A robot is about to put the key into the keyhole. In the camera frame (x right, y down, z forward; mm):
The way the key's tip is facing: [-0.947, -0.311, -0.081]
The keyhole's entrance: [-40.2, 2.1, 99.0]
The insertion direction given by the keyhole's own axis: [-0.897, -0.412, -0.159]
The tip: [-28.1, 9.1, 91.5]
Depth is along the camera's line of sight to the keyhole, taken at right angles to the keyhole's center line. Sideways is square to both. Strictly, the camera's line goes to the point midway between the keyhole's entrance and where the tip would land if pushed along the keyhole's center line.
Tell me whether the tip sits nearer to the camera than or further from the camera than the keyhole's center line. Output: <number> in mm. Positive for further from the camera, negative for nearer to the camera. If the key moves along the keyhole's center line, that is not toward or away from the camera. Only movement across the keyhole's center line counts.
-9.2

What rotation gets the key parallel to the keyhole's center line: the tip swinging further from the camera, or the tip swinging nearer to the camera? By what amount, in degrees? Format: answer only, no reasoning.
nearer, 6°

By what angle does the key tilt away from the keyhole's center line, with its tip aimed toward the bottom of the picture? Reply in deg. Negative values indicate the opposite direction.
6

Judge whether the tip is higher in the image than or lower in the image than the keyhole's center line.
lower
